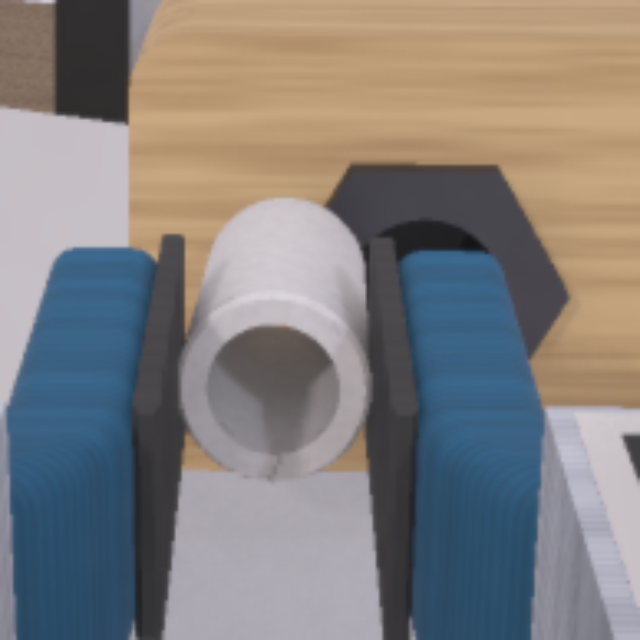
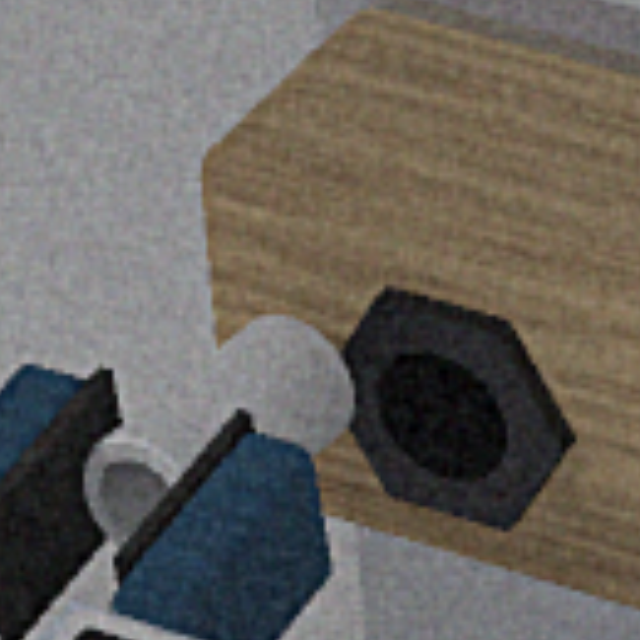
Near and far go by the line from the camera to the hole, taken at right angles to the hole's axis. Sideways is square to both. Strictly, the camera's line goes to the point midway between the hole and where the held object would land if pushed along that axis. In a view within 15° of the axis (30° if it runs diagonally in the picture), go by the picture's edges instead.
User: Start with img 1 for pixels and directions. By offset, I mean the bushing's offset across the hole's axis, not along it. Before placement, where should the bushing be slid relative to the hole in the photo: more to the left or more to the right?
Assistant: It should be slid more to the right.

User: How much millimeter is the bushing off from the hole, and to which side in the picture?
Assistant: 9.4 mm to the left

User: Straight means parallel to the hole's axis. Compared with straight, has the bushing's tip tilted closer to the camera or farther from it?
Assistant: Farther from the camera.

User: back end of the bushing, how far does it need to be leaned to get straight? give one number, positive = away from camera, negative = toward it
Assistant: +4.4°

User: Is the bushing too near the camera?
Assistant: Yes

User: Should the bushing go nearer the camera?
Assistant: No

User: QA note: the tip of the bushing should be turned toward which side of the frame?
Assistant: Left
